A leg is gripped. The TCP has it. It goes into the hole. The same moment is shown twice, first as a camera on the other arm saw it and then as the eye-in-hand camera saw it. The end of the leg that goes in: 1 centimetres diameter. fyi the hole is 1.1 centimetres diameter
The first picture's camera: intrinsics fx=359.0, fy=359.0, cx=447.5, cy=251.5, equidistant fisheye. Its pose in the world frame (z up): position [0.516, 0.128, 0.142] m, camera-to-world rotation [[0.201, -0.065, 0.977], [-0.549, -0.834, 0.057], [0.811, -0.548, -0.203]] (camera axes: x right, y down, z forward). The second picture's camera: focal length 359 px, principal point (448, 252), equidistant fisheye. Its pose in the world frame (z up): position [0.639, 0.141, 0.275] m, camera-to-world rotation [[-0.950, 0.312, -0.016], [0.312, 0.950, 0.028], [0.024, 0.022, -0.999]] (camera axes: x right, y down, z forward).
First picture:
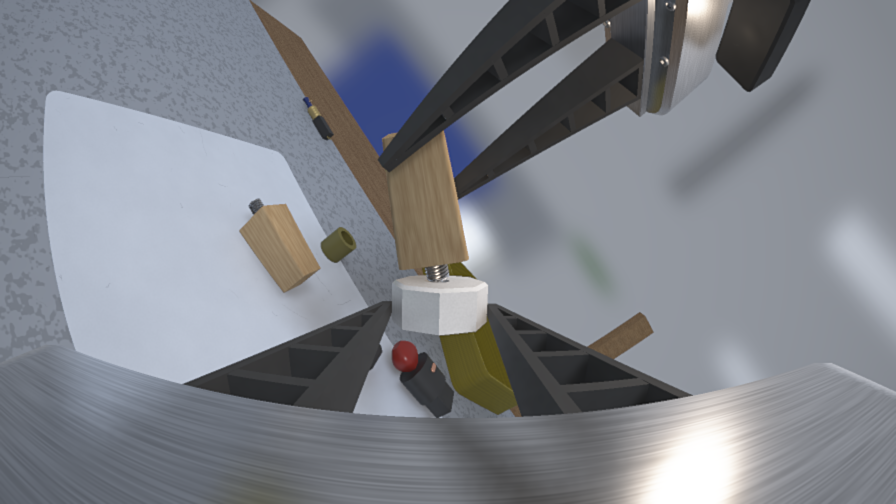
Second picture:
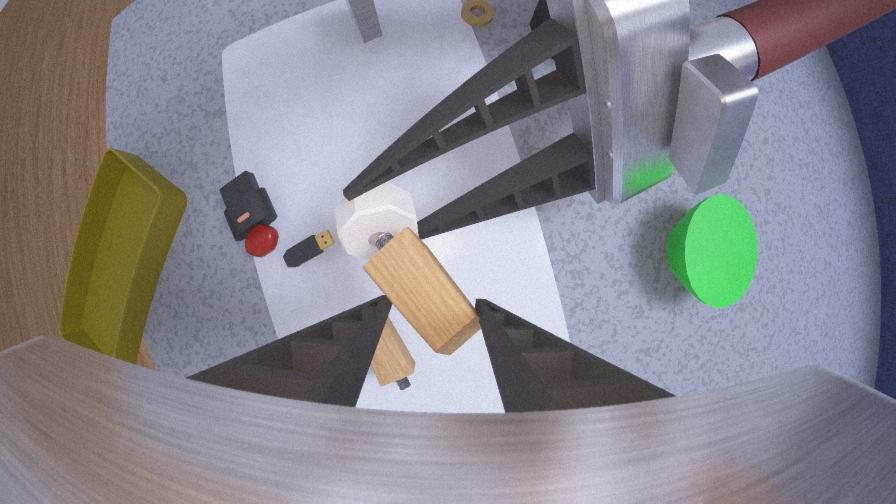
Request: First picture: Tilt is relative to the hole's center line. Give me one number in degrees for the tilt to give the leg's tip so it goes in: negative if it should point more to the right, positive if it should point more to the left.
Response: +10°
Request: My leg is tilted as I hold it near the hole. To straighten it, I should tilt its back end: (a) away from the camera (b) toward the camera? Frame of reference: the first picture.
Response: a
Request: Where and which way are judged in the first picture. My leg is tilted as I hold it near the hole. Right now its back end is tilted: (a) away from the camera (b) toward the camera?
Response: b
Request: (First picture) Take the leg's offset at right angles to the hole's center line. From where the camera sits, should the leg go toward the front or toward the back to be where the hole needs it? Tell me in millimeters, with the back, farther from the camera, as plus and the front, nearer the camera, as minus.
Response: +2.3 mm
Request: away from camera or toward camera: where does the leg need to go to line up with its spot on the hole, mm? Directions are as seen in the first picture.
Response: away from camera, 2.3 mm
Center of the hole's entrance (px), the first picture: (437, 280)
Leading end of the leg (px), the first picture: (438, 277)
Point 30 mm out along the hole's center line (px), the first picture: (438, 211)
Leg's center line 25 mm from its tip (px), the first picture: (428, 222)
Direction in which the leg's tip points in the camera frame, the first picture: [0.14, 0.91, 0.40]
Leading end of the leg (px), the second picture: (383, 239)
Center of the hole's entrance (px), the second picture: (379, 239)
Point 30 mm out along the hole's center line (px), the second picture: (389, 290)
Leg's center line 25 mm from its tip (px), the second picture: (411, 275)
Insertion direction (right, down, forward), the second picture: [-0.27, -0.78, 0.56]
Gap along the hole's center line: 1.8 mm
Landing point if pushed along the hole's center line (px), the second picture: (382, 236)
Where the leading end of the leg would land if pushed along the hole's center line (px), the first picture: (438, 281)
